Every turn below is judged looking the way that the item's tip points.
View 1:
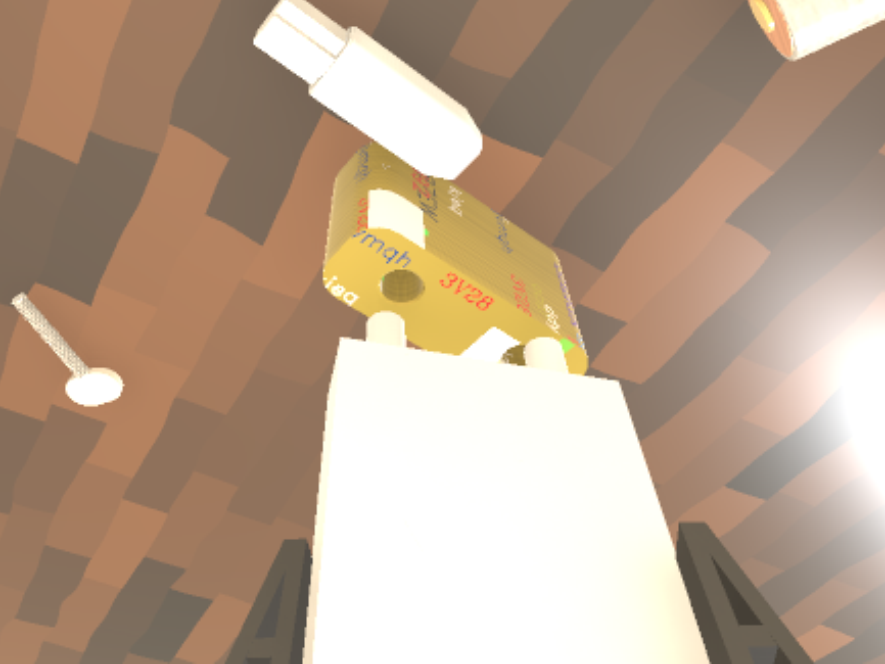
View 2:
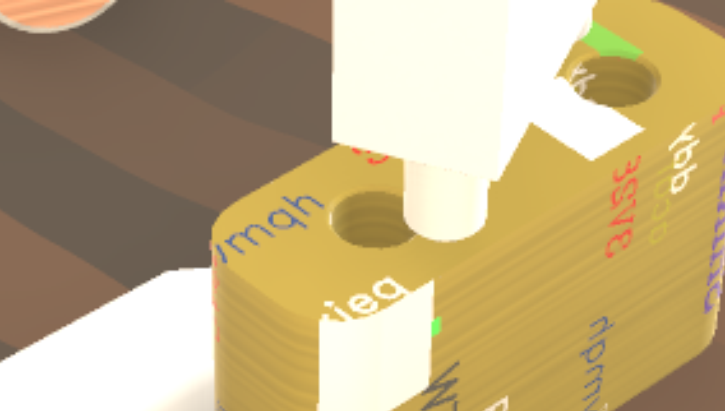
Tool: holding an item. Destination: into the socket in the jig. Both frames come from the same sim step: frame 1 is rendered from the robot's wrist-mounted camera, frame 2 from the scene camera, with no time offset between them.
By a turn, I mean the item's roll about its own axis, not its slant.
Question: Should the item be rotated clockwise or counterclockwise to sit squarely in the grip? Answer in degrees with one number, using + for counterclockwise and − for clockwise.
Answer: 18.5
